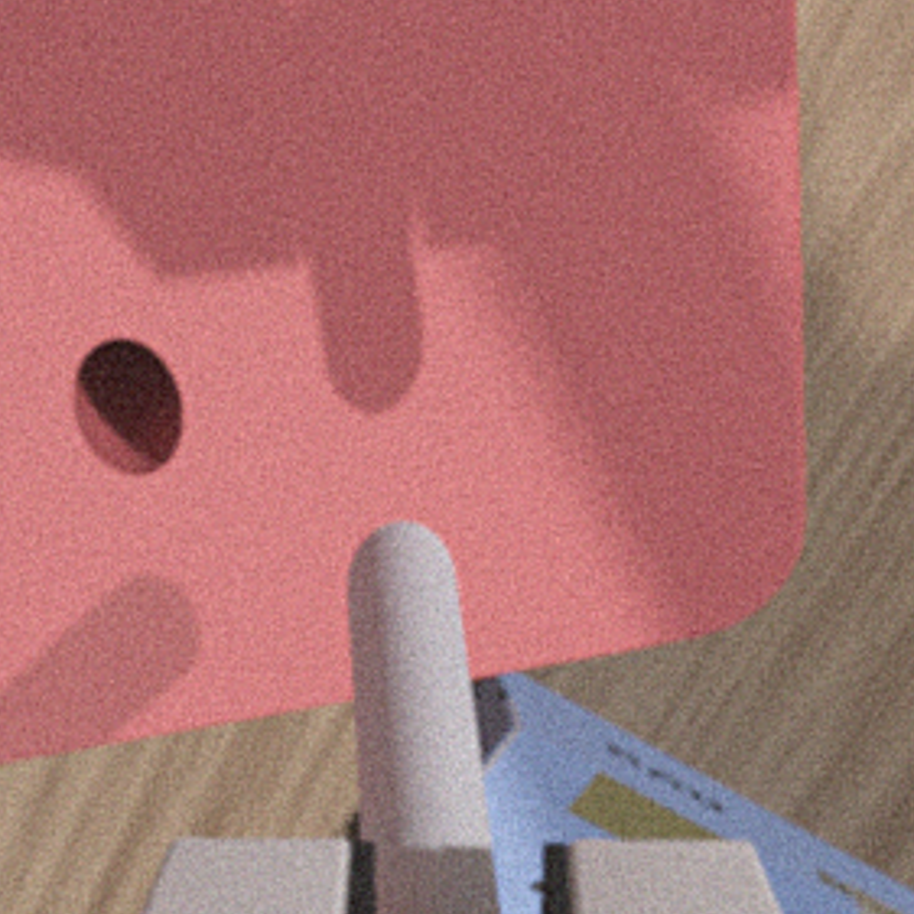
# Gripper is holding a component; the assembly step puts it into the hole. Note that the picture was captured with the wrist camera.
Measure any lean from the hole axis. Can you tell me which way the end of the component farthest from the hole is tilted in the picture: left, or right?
Left

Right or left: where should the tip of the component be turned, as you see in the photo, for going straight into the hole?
left

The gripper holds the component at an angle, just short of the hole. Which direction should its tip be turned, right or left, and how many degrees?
Left, 3.6 degrees

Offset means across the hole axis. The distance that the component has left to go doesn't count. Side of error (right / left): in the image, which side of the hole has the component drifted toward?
Right

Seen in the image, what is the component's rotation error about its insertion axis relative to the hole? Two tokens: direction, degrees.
clockwise 6.9

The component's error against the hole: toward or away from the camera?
Away

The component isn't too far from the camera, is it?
Yes, it is.

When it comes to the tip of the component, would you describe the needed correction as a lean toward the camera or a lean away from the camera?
Away

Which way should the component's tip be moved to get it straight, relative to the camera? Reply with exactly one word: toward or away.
away

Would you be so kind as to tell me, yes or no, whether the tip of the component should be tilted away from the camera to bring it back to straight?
Yes
